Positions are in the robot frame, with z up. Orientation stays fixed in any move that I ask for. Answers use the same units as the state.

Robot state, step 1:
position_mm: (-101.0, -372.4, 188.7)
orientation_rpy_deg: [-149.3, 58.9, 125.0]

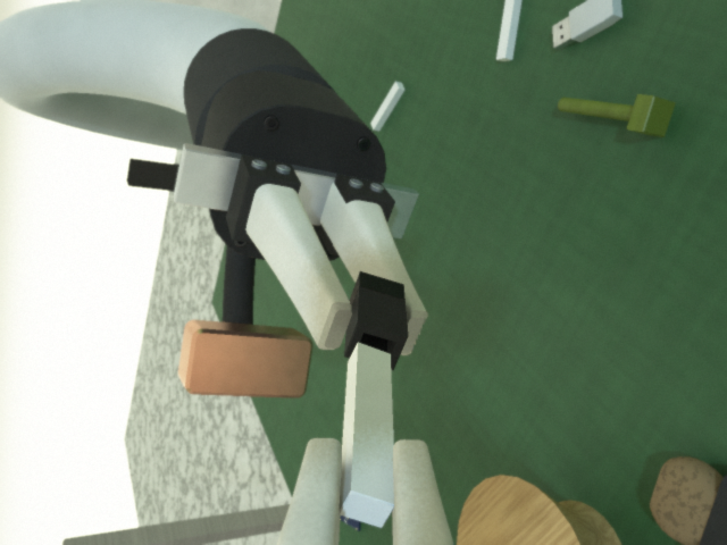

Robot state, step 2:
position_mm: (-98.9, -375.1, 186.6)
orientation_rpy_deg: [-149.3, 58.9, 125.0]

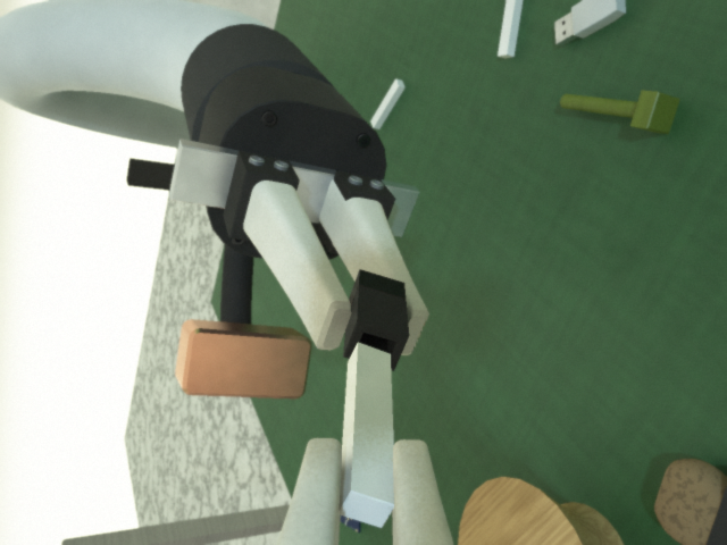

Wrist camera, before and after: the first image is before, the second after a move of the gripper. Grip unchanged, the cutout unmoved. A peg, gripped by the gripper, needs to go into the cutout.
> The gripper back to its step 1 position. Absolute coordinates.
(-101.0, -372.4, 188.7)
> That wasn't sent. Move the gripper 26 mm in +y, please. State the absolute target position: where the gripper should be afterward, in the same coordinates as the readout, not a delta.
(-98.9, -349.1, 186.6)
